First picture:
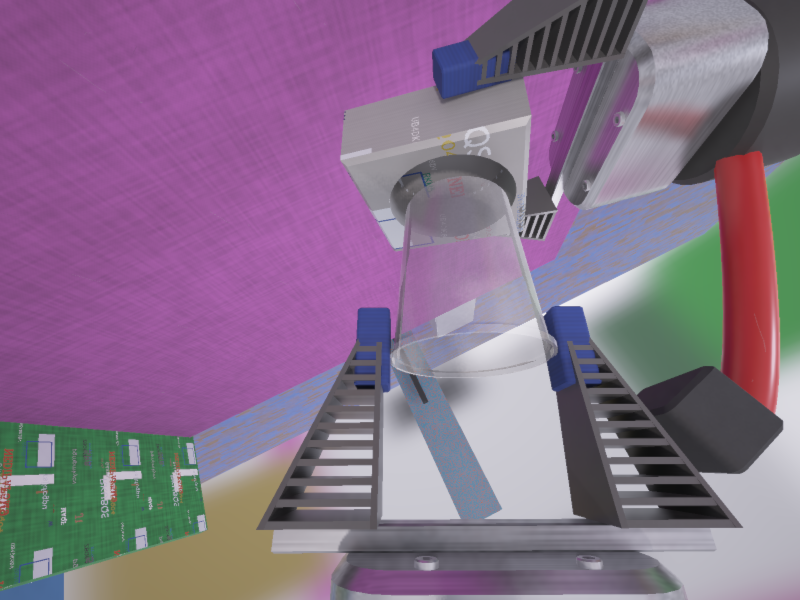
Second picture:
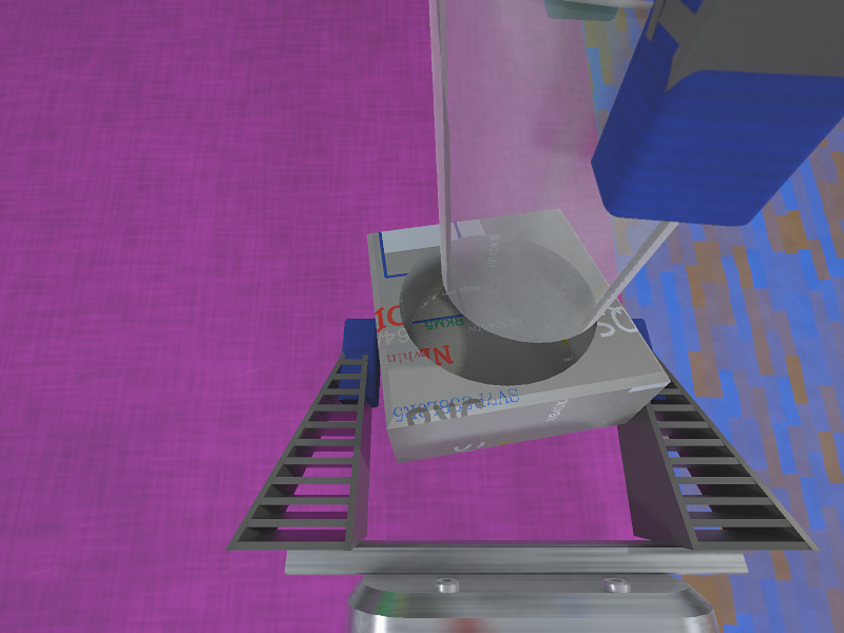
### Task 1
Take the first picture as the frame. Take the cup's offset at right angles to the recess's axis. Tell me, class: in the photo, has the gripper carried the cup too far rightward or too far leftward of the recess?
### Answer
It has carried it too far rightward.
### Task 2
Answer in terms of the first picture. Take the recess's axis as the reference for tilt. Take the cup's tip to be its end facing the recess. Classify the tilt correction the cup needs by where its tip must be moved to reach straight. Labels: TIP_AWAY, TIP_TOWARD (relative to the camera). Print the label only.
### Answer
TIP_TOWARD
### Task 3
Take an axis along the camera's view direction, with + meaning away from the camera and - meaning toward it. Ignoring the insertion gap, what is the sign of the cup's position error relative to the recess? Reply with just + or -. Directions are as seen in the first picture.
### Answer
-
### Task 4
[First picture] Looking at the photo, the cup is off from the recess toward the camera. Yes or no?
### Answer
Yes
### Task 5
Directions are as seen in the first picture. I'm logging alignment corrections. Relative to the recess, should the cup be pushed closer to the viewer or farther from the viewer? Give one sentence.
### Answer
It should be pushed farther from the viewer.
